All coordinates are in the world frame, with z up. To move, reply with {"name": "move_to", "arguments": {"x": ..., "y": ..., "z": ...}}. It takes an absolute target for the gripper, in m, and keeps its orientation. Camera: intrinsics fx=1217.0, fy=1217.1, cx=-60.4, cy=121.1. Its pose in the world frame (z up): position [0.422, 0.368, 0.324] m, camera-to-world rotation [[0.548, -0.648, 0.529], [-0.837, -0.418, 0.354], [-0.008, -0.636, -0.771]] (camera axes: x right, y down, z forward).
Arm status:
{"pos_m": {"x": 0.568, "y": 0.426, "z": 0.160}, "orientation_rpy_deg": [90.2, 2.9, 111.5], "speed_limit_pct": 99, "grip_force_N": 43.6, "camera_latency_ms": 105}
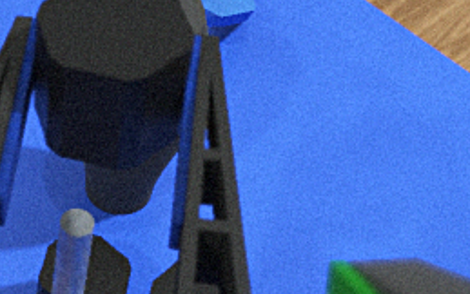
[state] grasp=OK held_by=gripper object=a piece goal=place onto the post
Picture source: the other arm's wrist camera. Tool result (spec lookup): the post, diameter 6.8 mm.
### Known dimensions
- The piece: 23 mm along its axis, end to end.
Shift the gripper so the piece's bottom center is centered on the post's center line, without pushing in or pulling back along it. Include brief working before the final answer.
Now at {"x": 0.568, "y": 0.426, "z": 0.160}
Move by {"x": -0.007, "y": 0.000, "z": 0.000}
x: 0.568 - 0.007 = 0.561
y: 0.426 + 0.000 = 0.426
z: 0.160 + 0.000 = 0.160
Answer: {"name": "move_to", "arguments": {"x": 0.561, "y": 0.426, "z": 0.160}}
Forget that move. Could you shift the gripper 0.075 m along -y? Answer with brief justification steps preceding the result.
Now at {"x": 0.568, "y": 0.426, "z": 0.160}
Move by {"x": 0.000, "y": -0.075, "z": 0.000}
x: 0.568 + 0.000 = 0.568
y: 0.426 - 0.075 = 0.351
z: 0.160 + 0.000 = 0.160
Answer: {"name": "move_to", "arguments": {"x": 0.568, "y": 0.351, "z": 0.160}}
